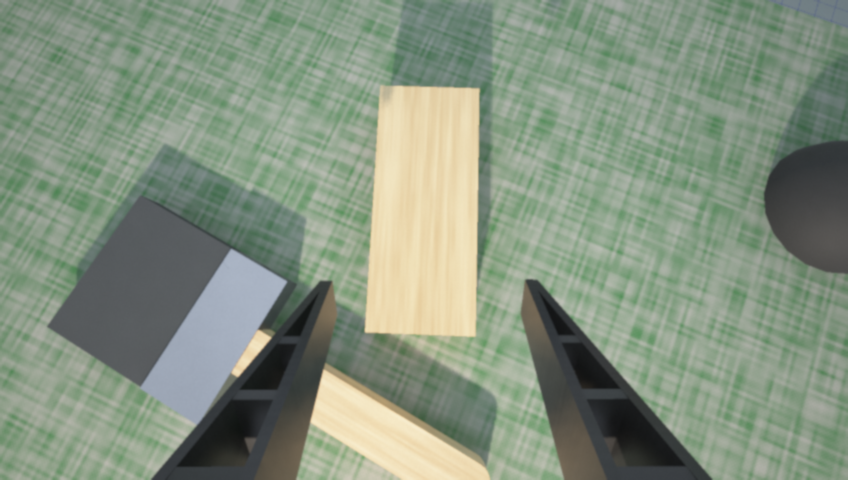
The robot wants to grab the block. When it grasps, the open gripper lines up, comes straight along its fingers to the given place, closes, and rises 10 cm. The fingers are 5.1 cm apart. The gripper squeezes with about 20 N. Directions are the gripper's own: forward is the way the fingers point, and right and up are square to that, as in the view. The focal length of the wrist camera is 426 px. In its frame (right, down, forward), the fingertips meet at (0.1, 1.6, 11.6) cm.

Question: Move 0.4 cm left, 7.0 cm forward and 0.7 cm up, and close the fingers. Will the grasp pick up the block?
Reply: Yes

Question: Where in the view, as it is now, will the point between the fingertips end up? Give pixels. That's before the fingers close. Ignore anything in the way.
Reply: (417, 179)
